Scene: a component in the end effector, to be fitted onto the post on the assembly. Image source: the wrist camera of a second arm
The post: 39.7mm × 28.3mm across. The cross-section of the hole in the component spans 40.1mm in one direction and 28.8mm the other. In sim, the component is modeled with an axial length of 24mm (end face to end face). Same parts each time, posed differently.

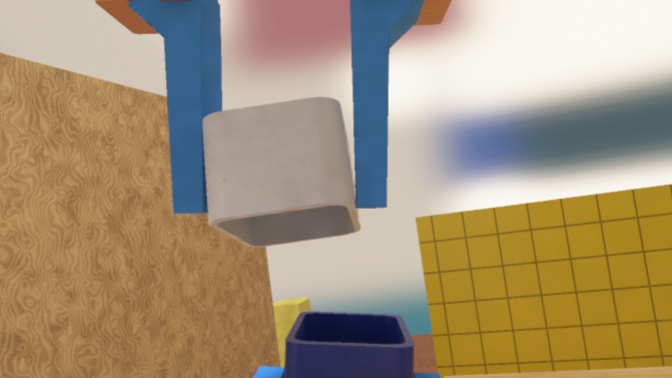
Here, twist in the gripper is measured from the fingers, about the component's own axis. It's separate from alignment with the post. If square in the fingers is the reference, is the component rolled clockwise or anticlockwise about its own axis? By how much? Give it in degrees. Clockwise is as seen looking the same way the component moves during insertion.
Clockwise, 3°
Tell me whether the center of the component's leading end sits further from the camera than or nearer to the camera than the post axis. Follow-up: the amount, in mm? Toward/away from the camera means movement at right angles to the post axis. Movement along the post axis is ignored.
Nearer, 2.3 mm
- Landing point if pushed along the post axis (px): (289, 327)
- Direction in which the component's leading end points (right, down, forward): [0.13, 0.96, -0.27]

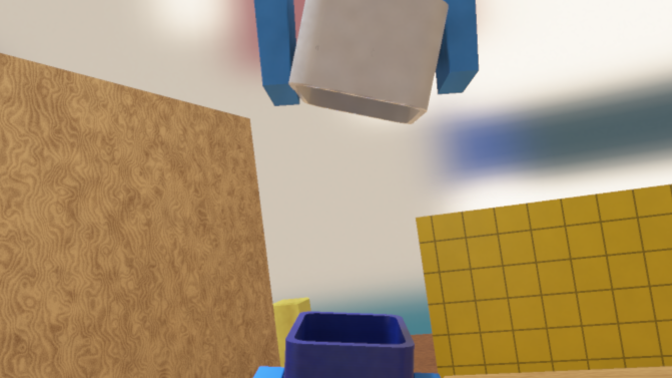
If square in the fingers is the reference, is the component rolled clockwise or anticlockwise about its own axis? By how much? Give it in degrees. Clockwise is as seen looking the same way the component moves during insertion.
Clockwise, 1°
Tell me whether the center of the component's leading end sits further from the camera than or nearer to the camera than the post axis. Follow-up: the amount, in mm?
Further, 0.1 mm
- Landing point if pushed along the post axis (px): (350, 326)
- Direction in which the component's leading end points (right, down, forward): [-0.20, 0.98, 0.01]

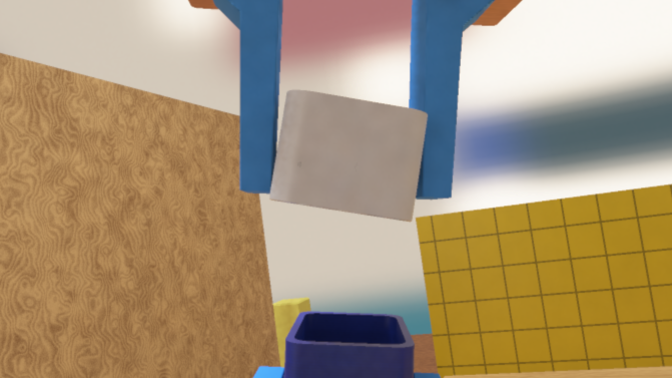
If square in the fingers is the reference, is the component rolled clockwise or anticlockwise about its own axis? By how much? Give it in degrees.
0°
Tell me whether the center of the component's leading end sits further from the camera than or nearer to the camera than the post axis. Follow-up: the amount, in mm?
Nearer, 1.0 mm
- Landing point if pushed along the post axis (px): (332, 327)
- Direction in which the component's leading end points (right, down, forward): [-0.15, 0.99, -0.06]

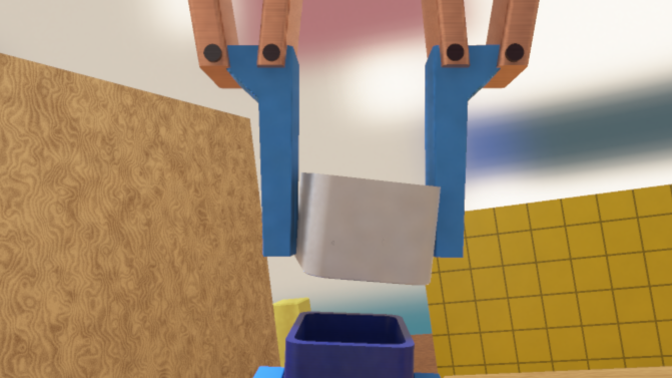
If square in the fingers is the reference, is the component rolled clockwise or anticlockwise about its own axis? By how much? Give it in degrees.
Anticlockwise, 11°
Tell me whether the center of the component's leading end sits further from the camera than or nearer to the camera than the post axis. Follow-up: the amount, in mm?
Further, 14.5 mm
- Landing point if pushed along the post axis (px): (353, 316)
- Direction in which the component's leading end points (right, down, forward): [-0.11, 0.99, -0.01]

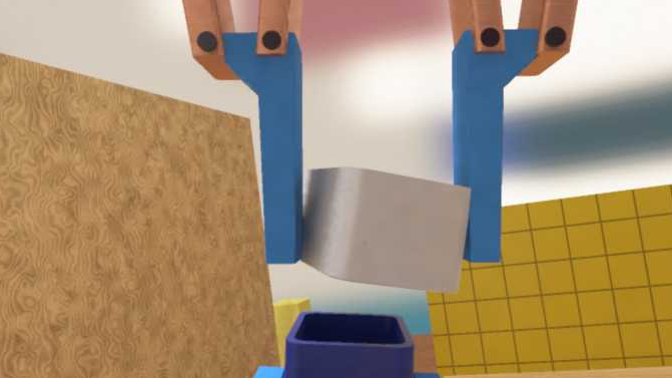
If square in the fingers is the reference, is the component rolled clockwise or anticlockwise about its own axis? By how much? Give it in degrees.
Anticlockwise, 20°
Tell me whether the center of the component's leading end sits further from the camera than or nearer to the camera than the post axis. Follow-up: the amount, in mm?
Further, 2.7 mm
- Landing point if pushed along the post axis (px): (366, 325)
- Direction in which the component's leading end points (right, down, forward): [-0.15, 0.99, -0.07]

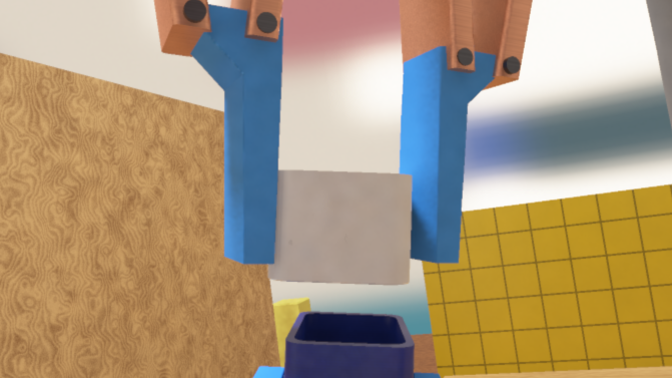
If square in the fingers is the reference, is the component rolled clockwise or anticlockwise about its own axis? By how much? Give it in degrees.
Clockwise, 24°
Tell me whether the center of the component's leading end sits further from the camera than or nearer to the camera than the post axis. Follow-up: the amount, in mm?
Further, 2.5 mm
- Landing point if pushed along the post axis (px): (337, 324)
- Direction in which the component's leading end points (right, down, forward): [-0.03, 1.00, -0.07]

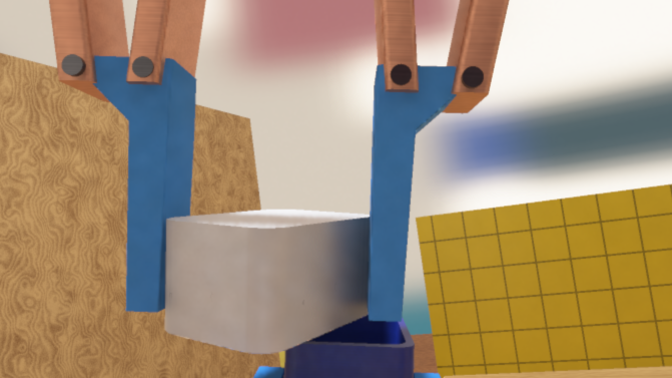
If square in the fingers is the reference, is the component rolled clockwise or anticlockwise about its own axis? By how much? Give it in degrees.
Clockwise, 31°
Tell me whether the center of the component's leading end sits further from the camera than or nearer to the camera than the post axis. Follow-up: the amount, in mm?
Nearer, 6.7 mm
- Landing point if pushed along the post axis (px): (273, 330)
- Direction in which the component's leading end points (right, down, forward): [-0.02, 1.00, 0.01]

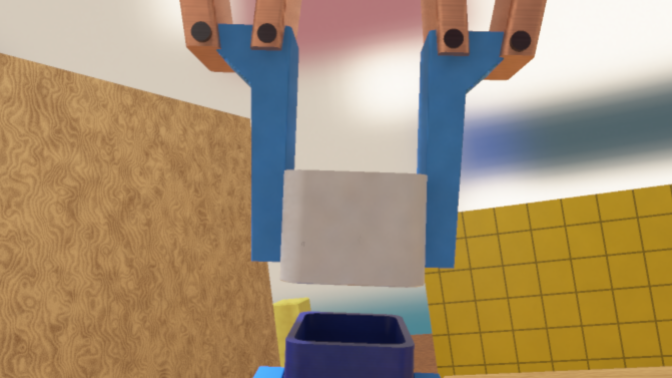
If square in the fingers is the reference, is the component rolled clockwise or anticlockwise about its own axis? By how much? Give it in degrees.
0°
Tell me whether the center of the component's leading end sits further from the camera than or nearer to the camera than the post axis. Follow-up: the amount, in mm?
0.0 mm
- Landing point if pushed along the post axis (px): (350, 326)
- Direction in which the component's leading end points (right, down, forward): [-0.03, 1.00, -0.07]
